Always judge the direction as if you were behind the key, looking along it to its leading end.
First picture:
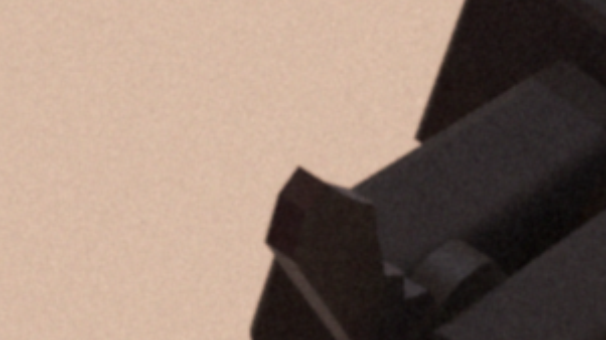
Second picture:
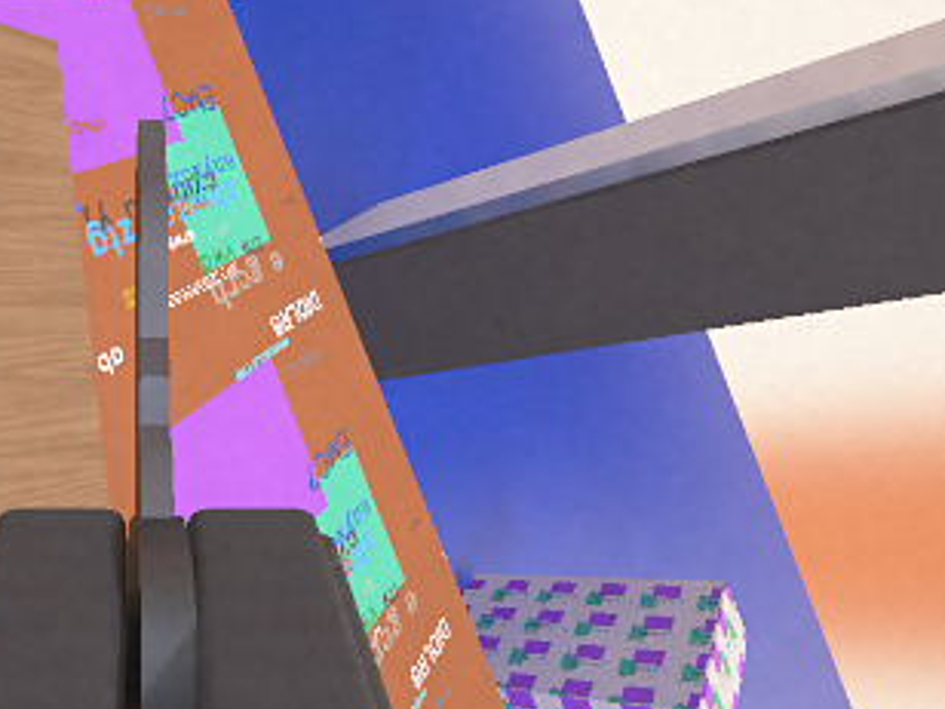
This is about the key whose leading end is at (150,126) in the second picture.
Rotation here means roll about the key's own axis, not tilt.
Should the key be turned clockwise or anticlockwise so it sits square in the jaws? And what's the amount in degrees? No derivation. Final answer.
Anticlockwise, 5°
